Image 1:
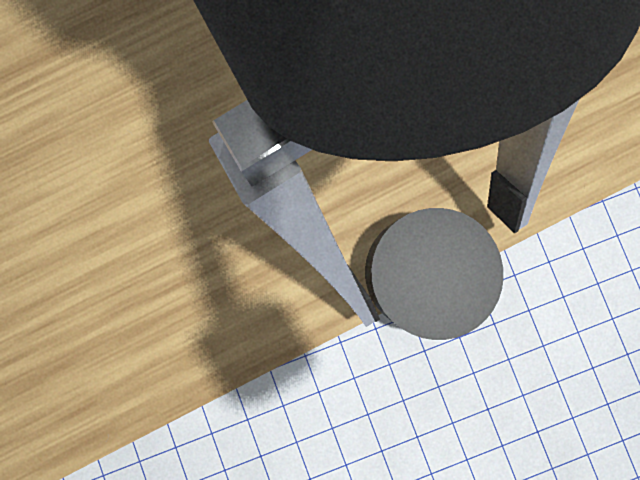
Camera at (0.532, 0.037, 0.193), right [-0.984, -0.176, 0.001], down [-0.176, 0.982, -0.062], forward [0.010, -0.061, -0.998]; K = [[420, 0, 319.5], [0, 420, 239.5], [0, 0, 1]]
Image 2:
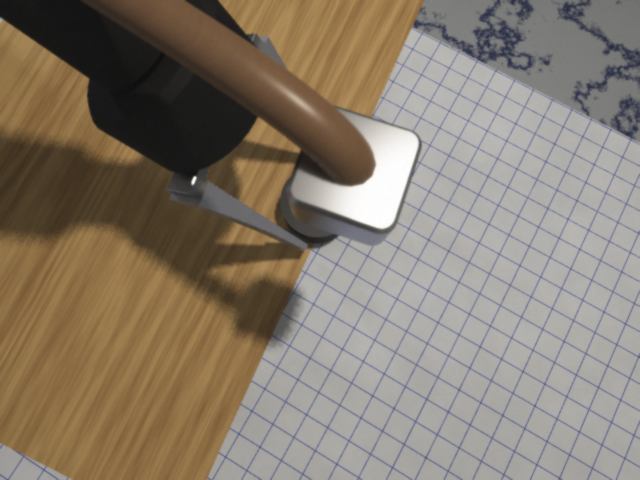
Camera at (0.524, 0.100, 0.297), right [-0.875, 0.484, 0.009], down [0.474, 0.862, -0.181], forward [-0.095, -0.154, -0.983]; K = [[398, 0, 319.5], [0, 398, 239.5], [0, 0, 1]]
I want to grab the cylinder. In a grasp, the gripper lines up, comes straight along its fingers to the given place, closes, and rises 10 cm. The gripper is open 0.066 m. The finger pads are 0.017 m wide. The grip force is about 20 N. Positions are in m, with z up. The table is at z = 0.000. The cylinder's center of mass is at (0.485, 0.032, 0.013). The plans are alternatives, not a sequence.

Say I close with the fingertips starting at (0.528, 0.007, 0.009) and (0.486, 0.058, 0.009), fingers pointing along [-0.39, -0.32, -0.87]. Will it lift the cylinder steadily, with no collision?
No.

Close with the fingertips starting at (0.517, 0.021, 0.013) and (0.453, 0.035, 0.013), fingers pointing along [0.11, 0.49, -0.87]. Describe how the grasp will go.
It's held firmly, and lifts cleanly.

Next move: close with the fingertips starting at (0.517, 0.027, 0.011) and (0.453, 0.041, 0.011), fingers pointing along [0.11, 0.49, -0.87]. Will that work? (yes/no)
yes

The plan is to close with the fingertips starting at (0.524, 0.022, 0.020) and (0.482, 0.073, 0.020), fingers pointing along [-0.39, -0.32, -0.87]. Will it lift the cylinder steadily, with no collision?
No

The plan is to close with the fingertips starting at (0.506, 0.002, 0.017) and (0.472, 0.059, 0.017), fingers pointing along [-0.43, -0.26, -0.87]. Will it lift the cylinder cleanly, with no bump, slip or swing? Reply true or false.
true

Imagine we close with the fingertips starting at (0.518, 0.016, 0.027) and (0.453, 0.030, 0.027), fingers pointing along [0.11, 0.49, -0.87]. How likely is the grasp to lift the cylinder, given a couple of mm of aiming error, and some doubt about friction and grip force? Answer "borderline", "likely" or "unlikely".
unlikely

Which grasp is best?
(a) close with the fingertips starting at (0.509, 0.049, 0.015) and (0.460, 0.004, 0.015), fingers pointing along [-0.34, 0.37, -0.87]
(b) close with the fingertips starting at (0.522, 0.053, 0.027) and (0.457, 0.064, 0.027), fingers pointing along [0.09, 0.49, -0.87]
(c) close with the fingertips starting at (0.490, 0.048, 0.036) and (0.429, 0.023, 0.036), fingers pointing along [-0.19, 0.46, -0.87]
(a)

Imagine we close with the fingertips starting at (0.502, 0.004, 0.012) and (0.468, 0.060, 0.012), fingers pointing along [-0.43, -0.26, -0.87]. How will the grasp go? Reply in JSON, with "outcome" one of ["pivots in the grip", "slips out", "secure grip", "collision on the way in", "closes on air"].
{"outcome": "secure grip"}

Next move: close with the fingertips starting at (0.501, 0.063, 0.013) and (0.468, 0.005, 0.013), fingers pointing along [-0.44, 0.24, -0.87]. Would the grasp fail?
No.
